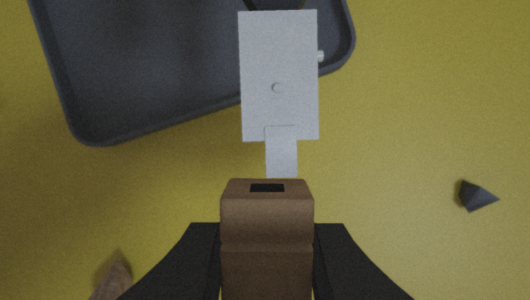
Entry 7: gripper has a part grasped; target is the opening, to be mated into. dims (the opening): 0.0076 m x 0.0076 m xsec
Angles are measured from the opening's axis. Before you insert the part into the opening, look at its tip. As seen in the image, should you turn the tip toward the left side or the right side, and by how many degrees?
The left side, 2 degrees
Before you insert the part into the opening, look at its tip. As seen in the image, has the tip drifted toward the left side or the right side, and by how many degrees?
The right side, 2 degrees
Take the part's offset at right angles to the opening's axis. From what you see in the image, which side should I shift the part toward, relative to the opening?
The left
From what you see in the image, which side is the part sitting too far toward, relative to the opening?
The right
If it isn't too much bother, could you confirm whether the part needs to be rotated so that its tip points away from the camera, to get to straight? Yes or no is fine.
Yes
